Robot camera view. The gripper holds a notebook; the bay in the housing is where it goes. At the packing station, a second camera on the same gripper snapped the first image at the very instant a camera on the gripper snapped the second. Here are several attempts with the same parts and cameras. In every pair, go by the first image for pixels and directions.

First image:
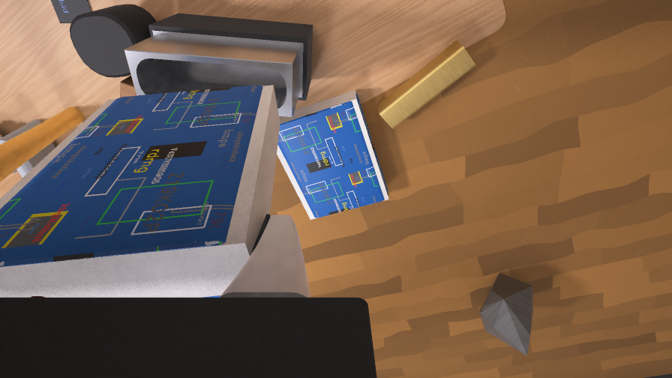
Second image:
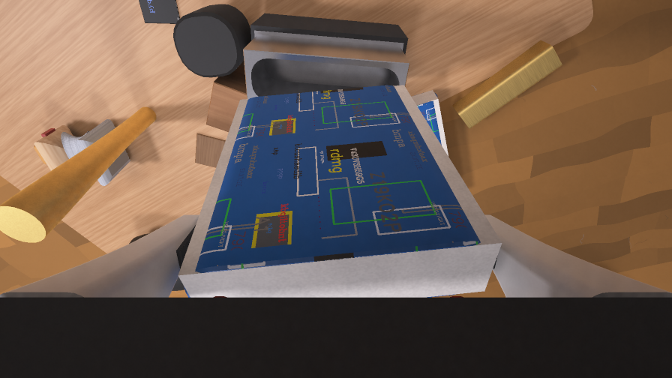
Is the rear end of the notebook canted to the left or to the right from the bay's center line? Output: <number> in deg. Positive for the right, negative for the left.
5
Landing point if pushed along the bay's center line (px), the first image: [214, 92]
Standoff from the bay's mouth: 26.6 mm

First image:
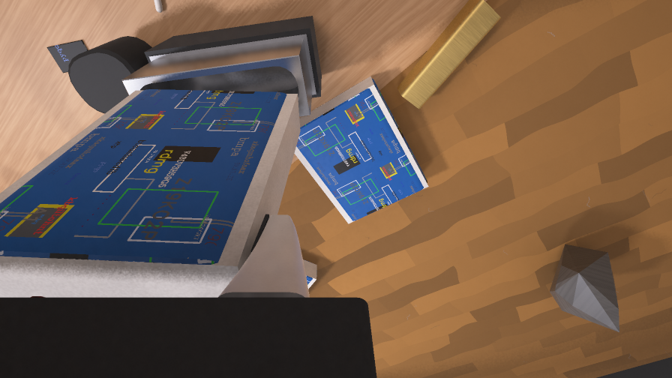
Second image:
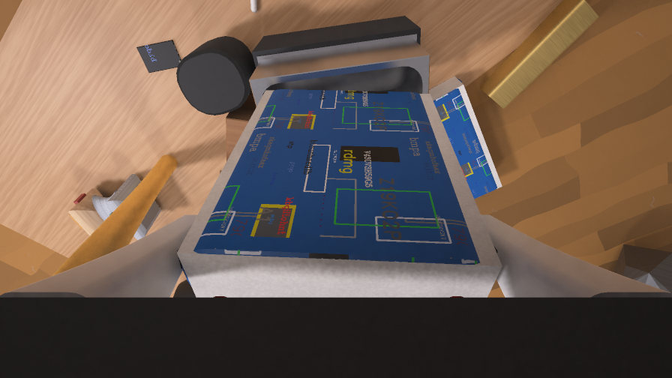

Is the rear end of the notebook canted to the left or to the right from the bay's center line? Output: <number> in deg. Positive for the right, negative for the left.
-4
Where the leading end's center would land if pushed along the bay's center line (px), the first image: [223, 105]
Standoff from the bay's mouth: 8.1 mm
